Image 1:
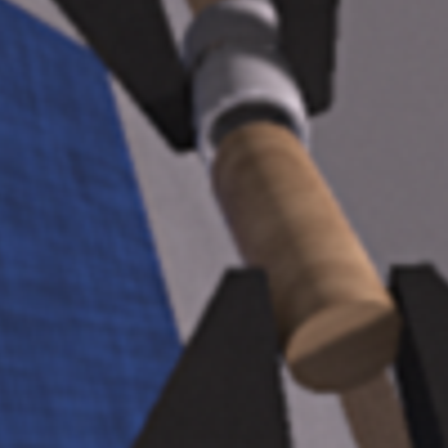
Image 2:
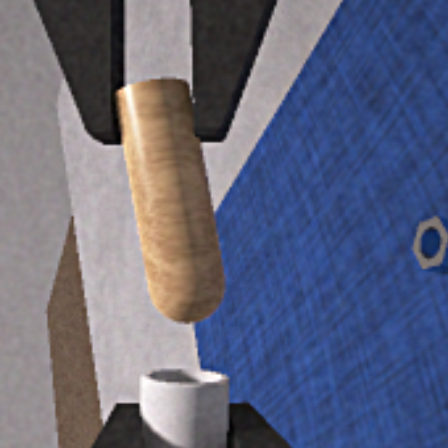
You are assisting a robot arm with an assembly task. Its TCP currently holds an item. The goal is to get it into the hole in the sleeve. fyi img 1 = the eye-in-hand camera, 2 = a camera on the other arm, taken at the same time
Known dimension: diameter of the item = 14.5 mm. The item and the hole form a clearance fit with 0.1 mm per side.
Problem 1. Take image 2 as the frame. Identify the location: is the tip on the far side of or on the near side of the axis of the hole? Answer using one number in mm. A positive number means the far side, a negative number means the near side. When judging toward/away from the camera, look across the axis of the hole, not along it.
-5.7
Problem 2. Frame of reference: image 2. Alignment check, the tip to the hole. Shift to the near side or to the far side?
far side
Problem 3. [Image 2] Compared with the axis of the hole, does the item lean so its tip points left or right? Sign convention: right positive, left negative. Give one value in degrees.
10
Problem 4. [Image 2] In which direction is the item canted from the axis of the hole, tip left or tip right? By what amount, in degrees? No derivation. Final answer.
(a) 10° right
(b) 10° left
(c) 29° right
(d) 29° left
a
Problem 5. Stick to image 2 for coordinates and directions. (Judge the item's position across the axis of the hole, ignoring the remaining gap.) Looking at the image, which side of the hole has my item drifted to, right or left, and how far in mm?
Right, 1.2 mm
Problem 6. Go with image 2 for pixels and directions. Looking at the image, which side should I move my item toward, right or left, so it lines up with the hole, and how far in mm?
Left, 1.2 mm
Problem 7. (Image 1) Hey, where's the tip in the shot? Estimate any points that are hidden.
(247, 148)
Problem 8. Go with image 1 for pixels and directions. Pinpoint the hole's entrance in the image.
(253, 140)
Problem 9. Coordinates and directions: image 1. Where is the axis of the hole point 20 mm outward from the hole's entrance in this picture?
(265, 213)
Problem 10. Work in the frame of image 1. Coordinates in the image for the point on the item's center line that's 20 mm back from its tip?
(286, 226)
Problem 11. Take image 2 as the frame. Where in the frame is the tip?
(192, 322)
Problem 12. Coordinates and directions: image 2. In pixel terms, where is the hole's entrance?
(185, 376)
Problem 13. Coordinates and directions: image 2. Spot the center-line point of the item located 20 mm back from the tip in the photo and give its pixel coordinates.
(175, 216)
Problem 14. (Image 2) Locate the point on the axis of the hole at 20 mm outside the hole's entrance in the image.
(187, 274)
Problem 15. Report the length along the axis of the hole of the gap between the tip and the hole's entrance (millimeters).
11.2 mm
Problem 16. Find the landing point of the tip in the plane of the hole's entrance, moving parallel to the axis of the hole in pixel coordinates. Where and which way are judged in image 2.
(191, 381)
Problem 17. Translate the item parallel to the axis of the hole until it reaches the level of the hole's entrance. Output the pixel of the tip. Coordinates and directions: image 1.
(241, 110)
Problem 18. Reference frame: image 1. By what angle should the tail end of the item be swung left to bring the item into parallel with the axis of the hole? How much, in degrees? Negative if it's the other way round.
10
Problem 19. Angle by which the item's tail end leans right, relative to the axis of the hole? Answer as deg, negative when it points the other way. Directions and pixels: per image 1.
10
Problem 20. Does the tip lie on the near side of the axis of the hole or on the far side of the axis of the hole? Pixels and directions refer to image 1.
near side
